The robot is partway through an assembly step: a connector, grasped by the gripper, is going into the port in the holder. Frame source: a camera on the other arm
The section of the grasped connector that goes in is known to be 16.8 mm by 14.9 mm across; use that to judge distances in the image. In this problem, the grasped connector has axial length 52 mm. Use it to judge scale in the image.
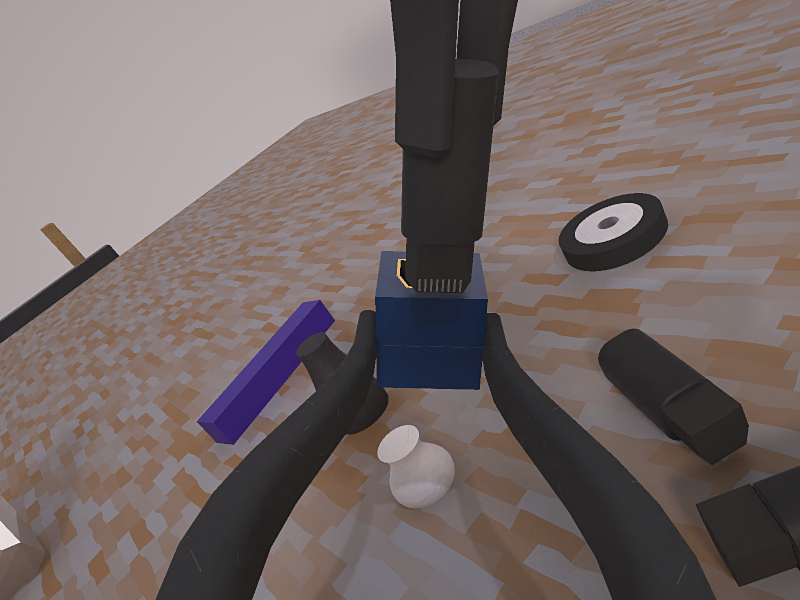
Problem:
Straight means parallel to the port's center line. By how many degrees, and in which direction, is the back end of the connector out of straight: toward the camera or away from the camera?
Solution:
2°, toward the camera
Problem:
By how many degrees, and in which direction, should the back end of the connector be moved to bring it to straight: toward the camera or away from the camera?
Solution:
2°, away from the camera
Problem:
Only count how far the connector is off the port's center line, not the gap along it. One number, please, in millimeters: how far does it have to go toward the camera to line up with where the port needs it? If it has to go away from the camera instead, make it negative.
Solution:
-10.7 mm
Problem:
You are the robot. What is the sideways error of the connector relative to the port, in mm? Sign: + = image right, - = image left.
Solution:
+2.0 mm
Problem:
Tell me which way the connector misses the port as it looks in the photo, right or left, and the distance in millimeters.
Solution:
Right, 2.0 millimeters
